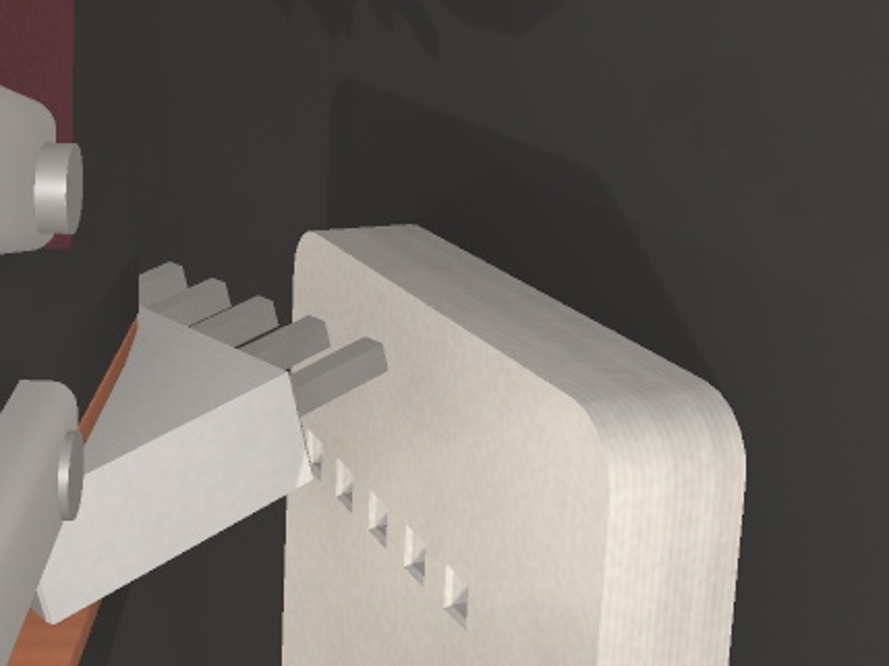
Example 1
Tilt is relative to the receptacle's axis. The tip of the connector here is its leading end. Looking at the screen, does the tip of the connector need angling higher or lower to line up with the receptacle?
Lower
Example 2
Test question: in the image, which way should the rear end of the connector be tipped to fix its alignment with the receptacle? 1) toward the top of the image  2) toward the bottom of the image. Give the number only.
1
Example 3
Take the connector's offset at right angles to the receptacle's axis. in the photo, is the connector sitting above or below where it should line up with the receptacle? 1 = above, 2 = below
1
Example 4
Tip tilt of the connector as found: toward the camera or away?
As found, the tip is tilted 6° away from the camera.
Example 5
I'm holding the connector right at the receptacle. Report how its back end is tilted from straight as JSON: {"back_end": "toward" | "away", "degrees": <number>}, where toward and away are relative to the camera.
{"back_end": "toward", "degrees": 6}
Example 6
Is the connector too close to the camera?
Yes.
